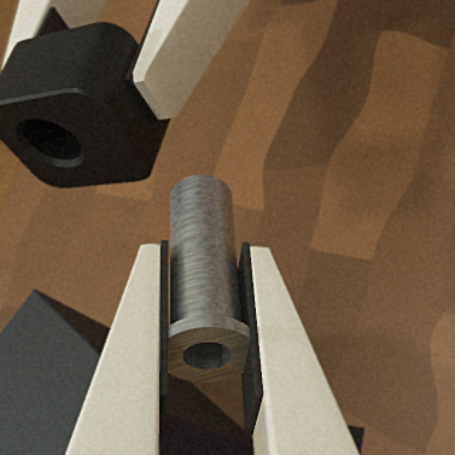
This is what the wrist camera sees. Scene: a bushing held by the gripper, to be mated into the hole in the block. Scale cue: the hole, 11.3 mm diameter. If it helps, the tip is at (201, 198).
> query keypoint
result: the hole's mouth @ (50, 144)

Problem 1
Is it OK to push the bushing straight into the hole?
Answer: No. Tilt the bushing's tail end 12° left and 16° farther from the camera, pivoting on its tip. Move the bushing 2.8 cm left and 1.5 cm farther from the camera. Then guide it straight in.

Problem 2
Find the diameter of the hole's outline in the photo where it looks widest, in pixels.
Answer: 63 px

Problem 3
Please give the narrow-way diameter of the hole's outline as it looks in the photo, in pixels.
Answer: 33 px

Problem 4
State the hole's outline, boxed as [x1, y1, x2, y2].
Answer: [21, 122, 79, 164]

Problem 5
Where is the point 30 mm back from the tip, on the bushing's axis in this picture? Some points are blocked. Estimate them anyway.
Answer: (206, 344)

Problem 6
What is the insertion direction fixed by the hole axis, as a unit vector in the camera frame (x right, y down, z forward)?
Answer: [0.24, -0.87, 0.44]

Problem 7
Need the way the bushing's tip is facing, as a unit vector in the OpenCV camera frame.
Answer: [-0.04, -0.79, 0.61]

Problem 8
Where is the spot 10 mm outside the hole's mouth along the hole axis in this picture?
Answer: (31, 186)

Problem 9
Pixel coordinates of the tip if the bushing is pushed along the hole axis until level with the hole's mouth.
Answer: (212, 160)
